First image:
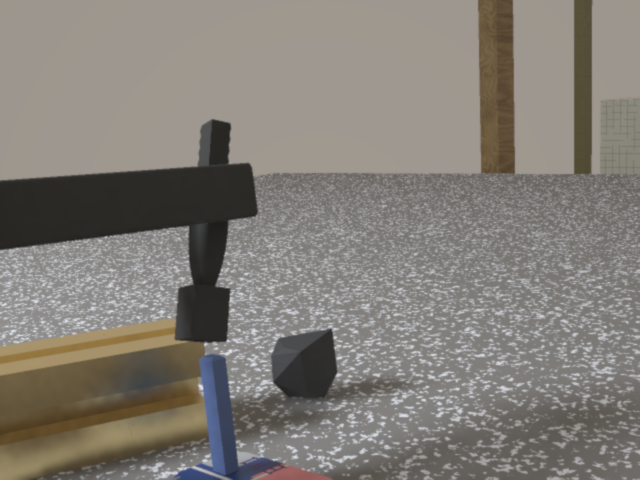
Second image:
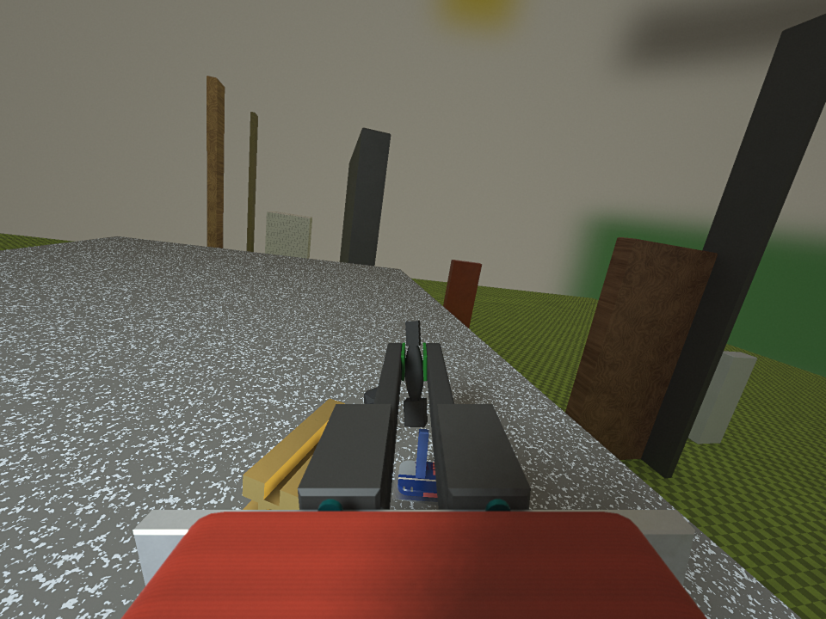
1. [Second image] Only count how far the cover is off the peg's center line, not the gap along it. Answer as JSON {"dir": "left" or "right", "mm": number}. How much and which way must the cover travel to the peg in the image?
{"dir": "right", "mm": 4.6}
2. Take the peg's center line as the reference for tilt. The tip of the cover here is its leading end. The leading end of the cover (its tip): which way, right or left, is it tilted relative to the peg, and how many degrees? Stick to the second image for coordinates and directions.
Right, 7°
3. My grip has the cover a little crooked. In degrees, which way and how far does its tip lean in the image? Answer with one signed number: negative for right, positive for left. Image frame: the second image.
-7°
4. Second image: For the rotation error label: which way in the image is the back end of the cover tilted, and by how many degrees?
Left, 7°
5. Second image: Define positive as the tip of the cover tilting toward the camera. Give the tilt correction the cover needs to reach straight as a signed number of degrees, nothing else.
-17
